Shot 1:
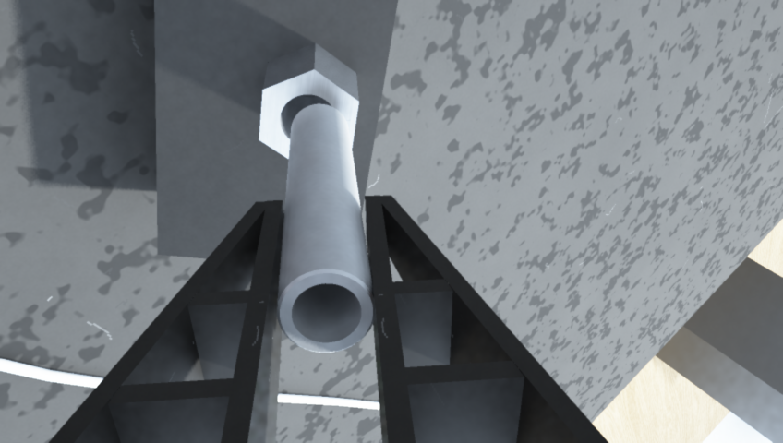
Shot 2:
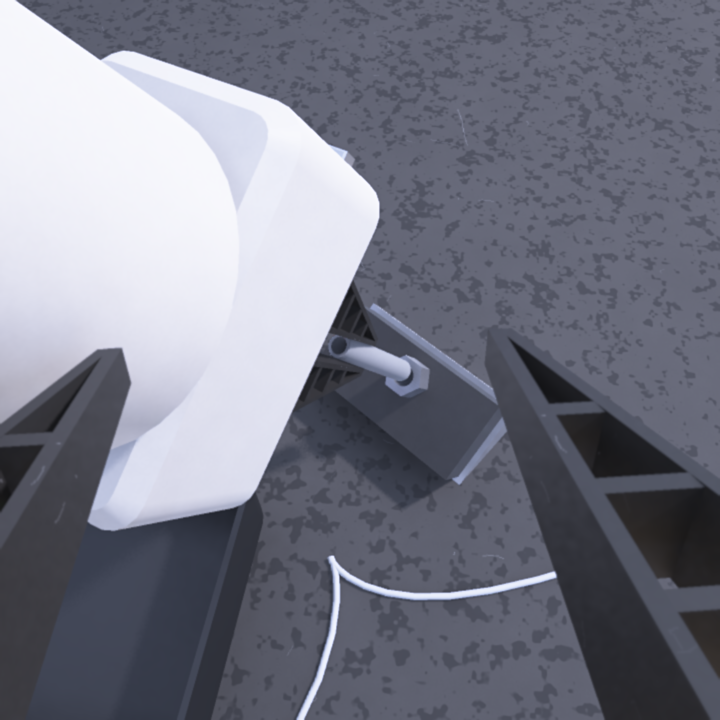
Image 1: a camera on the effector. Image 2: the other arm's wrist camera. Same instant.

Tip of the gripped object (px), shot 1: (319,132)
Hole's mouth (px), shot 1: (308,120)
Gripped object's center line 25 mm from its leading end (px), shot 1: (322,192)
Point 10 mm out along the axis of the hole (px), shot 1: (307,147)
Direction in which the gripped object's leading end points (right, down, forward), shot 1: [-0.10, -0.44, 0.89]
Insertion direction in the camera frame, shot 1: [-0.07, -0.55, 0.83]
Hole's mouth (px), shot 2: (403,375)
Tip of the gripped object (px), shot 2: (400,370)
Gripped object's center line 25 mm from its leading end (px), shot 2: (375,360)
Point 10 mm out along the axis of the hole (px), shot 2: (395,373)
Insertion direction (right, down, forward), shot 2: [0.37, 0.10, 0.92]
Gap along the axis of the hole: 5 mm
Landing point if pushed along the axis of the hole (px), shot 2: (404,371)
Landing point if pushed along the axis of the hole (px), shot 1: (320,118)
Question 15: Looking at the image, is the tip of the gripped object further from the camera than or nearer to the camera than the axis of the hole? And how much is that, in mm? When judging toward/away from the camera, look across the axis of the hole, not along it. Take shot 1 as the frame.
1 mm nearer
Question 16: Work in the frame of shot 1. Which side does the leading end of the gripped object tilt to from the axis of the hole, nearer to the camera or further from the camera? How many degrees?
7.5° further
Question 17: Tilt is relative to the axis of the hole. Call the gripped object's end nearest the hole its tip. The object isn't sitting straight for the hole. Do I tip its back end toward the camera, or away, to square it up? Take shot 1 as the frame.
Away
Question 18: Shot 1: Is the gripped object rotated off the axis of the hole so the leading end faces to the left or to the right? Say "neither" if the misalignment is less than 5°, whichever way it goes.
neither
